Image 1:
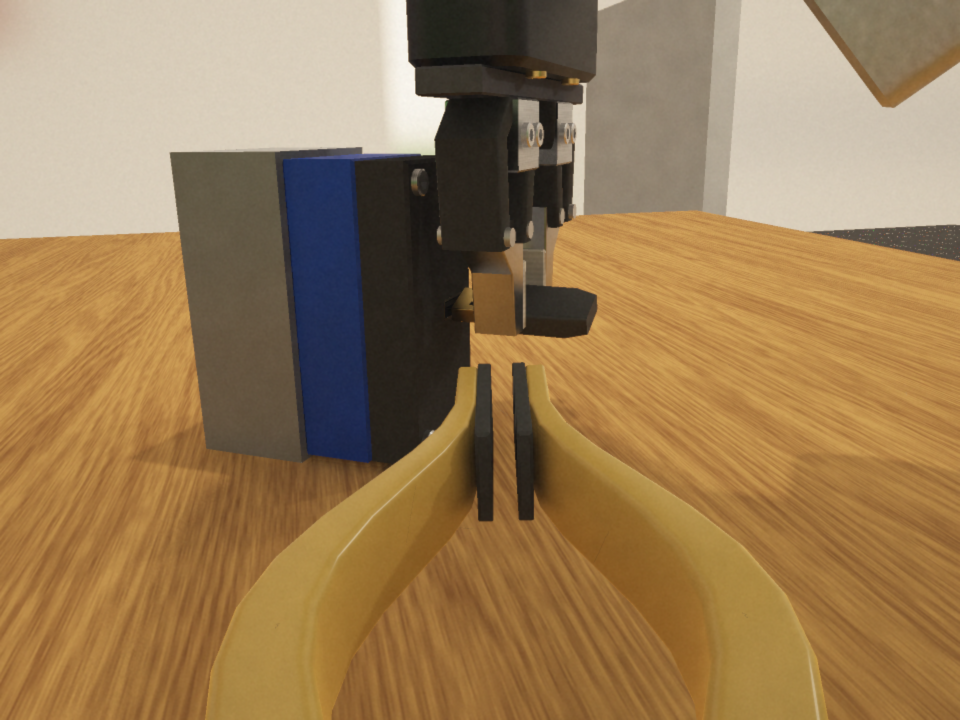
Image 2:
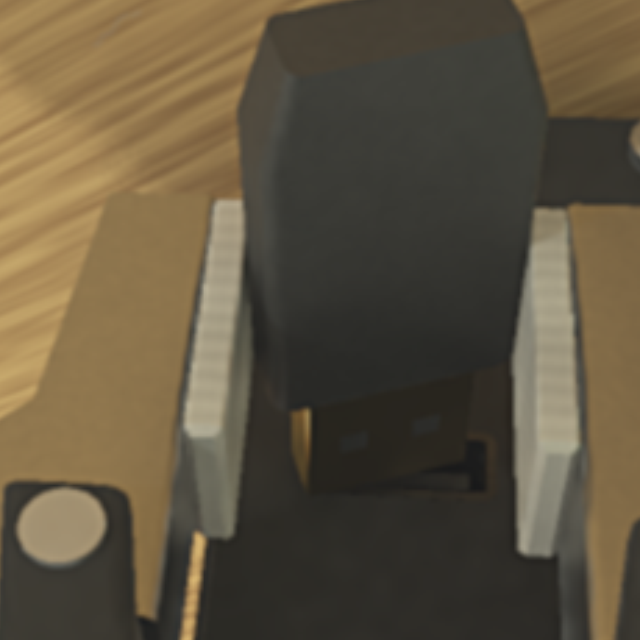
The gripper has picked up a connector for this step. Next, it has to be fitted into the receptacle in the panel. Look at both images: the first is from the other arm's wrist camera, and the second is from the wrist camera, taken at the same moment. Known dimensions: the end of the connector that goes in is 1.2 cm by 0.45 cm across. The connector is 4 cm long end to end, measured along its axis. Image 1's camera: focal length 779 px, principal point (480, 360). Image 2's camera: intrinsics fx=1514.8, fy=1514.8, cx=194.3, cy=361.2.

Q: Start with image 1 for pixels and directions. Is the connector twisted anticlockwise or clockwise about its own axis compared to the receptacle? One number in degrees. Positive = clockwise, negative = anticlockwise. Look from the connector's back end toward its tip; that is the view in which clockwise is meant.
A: -20
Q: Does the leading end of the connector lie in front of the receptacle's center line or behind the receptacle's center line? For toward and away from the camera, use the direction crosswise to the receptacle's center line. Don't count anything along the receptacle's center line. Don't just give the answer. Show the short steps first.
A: Image 1: tip at (458, 303), receptacle at (452, 306)
Image 2: tip at (378, 456), receptacle at (403, 462)
Let g be the gap along the axis, d the offset away from image 1's camera, and s the offset downward in image 1
s ≈ -0.7 mm
In image 1 it looks 1.6 mm out along the axis: 0.93 g + 0.37 d = 1.6
In image 2 it looks -1.9 mm across the axis (right is positive): -0.98 d + 0.2 s = -1.9
Solving: g = 1.0 mm, d = 1.8 mm
Answer: Behind
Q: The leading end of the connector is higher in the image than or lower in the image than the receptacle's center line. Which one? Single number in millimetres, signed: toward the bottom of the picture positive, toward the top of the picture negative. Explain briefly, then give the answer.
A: Tip at (458, 303), receptacle at (452, 306)
Gap along the axis ≈ 1.0 mm
Pushed straight in, it lands at (455, 303)
Its miss has a component of 2.5 px toward the top of the picture
Scale that way ≈ 3.43 px/mm
Offset = 2.5 / 3.43 = 0.7 mm
Answer: -0.7
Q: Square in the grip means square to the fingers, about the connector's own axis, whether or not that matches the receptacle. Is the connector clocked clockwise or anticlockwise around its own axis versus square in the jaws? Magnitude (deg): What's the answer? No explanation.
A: Anticlockwise, 20°
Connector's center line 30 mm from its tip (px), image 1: (558, 311)
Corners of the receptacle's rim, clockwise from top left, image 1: (444, 302), (460, 293), (460, 309), (445, 318)
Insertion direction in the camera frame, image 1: [-0.94, -0.08, 0.34]
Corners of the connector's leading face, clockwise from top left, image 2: (291, 451), (445, 415), (465, 462), (308, 499)
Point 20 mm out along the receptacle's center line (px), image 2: (415, 283)
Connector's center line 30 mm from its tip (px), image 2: (389, 155)
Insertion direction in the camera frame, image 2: [0.07, 0.63, 0.78]
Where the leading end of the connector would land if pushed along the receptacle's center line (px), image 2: (377, 464)
